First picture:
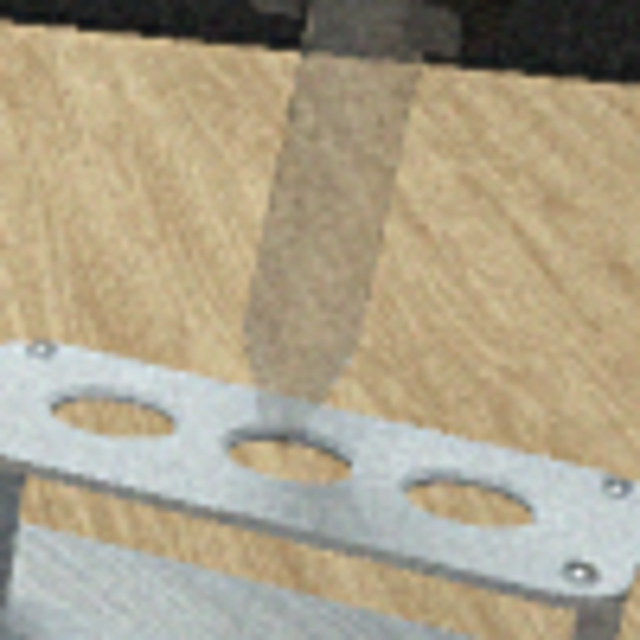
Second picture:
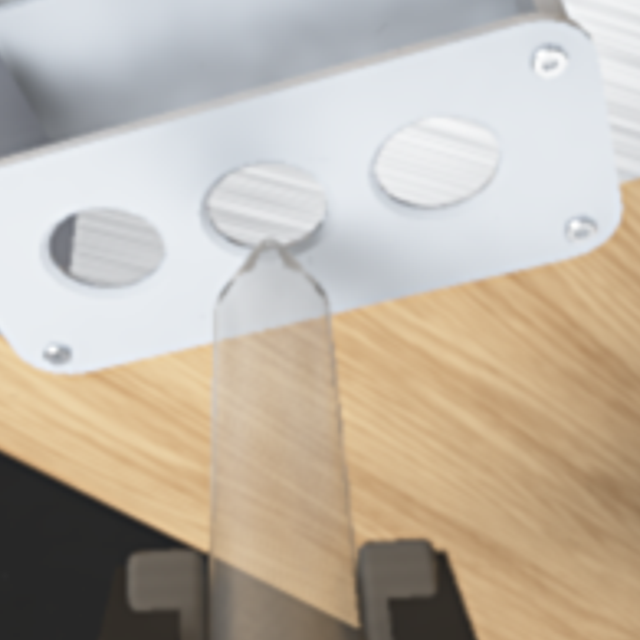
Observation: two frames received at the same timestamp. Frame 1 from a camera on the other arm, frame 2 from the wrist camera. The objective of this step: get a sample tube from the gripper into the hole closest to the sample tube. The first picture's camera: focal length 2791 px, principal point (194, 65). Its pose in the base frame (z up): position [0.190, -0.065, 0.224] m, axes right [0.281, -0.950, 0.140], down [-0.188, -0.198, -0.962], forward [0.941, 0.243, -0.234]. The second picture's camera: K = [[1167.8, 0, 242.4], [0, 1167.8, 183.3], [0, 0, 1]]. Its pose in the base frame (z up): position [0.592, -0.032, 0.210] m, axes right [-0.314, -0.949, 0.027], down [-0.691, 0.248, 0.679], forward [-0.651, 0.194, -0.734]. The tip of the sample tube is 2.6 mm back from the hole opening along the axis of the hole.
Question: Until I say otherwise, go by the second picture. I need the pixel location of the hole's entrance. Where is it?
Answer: (268, 213)
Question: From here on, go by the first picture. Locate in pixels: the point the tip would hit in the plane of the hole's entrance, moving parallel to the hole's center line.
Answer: (274, 460)
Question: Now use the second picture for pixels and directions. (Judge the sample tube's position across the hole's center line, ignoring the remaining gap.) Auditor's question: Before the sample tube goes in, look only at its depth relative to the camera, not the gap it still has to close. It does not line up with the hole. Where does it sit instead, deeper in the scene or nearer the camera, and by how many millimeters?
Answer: Deeper in the scene, 3.6 mm
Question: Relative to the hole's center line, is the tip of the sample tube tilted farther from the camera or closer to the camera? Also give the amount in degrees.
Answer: 8° farther
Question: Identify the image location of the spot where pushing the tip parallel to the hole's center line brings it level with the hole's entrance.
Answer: (268, 233)
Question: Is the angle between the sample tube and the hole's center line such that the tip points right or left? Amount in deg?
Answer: 1° right
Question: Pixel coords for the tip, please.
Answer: (269, 248)
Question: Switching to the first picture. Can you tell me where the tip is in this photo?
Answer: (277, 439)
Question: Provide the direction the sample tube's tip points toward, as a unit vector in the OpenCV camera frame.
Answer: [-0.21, 0.97, 0.10]
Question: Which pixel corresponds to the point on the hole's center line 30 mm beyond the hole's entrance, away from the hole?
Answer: (329, 210)
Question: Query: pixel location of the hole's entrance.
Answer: (290, 453)
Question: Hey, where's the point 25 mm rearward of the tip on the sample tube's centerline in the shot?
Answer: (323, 231)
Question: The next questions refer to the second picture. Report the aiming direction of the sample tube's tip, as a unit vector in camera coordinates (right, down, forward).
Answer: [-0.01, -0.57, 0.82]
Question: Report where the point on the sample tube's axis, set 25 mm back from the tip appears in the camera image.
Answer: (275, 390)
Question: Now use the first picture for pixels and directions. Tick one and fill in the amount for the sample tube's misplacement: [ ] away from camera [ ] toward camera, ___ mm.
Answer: Toward camera, 3.2 mm
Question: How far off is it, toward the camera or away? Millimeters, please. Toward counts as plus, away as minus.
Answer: +3.2 mm
